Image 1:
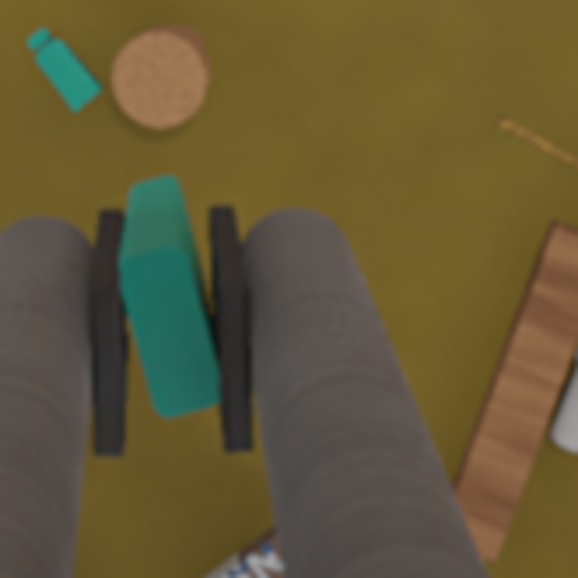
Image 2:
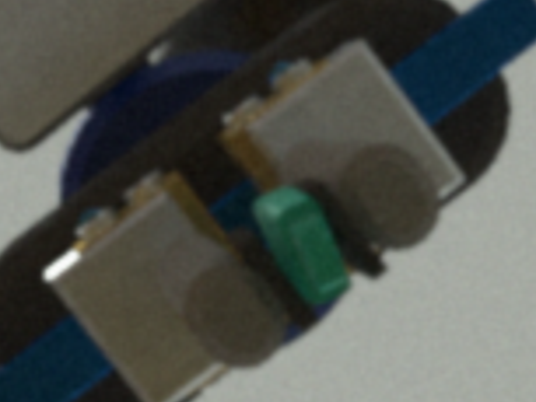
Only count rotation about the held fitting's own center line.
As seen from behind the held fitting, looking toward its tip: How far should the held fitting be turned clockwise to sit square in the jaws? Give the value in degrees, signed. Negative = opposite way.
14
